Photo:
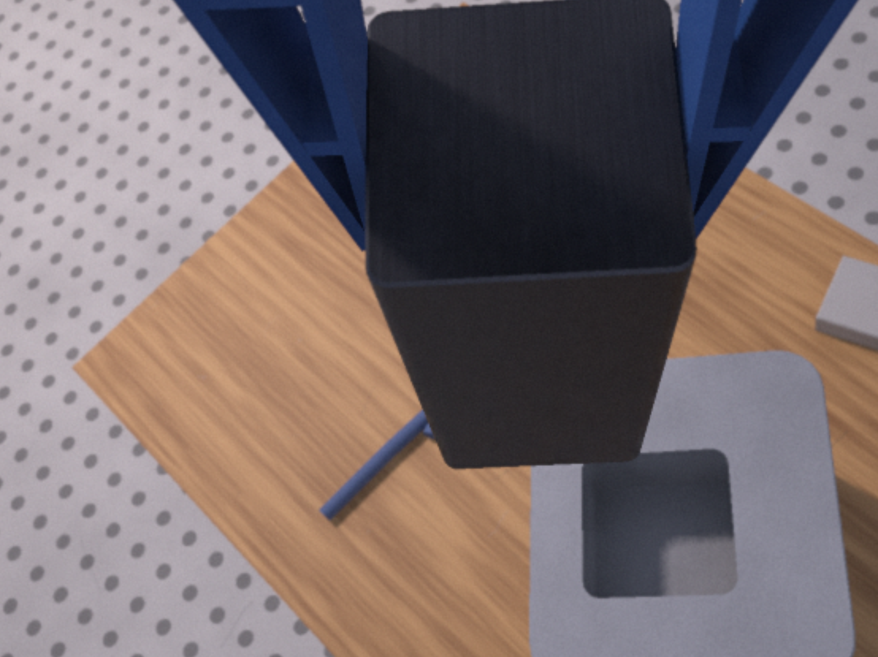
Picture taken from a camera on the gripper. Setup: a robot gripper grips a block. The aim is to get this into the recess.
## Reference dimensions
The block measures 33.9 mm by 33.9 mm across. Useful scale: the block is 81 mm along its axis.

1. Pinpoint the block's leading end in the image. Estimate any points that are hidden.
x=537, y=372
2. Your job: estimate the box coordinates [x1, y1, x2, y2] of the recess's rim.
[581, 447, 739, 598]
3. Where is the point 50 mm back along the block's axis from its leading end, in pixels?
x=530, y=253
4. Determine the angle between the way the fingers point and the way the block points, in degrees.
12°
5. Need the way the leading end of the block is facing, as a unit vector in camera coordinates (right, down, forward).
[0.07, 0.34, 0.94]
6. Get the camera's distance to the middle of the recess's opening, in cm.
27.8 cm
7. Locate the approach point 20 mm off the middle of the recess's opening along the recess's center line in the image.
x=647, y=495
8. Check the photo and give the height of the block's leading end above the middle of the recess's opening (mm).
94.2 mm
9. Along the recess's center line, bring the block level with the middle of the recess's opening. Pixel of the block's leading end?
x=609, y=534
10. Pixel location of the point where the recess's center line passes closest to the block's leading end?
x=603, y=353
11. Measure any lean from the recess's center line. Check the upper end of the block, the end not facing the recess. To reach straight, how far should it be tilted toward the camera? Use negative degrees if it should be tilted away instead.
-10°
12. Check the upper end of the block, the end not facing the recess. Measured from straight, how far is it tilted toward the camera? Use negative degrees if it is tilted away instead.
10°
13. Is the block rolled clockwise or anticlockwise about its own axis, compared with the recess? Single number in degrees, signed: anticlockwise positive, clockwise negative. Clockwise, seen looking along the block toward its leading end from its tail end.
2
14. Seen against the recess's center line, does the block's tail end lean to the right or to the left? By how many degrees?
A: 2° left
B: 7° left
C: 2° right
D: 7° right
D
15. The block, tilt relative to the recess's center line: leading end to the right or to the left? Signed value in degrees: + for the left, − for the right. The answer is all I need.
7
